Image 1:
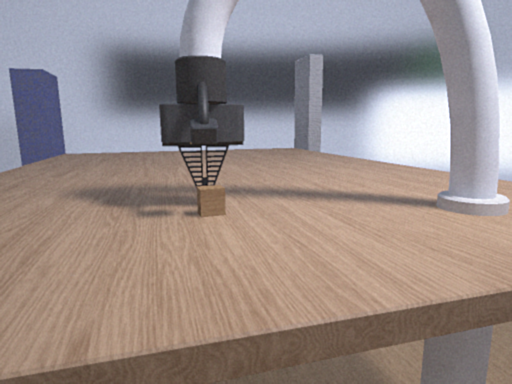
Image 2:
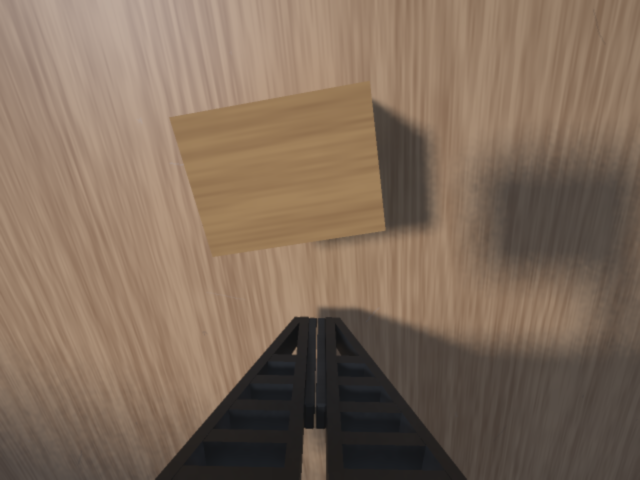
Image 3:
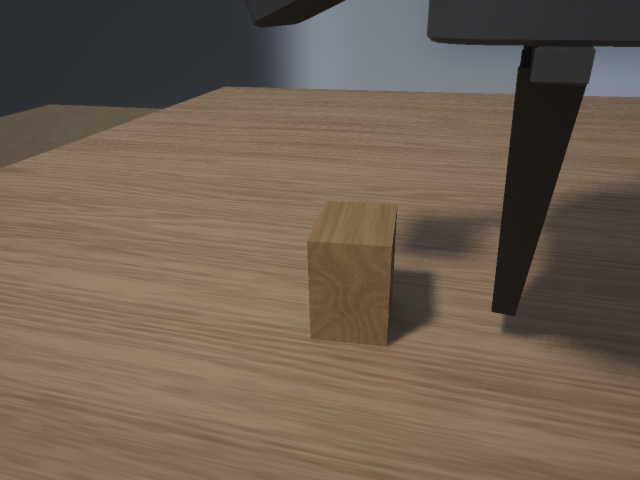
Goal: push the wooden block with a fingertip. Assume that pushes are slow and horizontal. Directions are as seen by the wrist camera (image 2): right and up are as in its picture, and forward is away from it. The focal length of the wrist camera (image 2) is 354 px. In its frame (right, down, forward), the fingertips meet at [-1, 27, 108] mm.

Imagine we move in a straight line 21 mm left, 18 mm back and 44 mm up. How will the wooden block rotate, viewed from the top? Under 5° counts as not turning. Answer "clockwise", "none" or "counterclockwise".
clockwise
